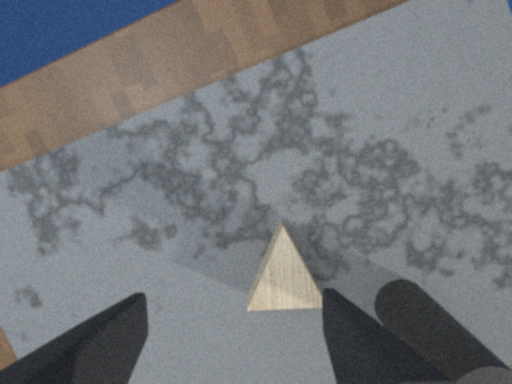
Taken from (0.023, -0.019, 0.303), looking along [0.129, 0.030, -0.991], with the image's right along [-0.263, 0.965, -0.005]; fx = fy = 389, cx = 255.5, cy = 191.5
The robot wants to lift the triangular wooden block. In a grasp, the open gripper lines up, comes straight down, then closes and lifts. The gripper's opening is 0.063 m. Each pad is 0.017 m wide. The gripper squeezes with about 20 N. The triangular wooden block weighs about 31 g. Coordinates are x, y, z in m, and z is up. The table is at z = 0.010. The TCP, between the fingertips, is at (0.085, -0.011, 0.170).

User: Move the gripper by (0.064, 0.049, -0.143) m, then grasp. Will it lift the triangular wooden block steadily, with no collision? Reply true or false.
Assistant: false

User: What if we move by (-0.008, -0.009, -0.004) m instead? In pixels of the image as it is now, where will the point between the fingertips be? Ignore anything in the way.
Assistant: (217, 280)

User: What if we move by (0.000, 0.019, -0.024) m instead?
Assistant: (280, 297)

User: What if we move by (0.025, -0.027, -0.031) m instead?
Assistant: (166, 316)

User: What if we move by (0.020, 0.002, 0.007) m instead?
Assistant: (225, 376)
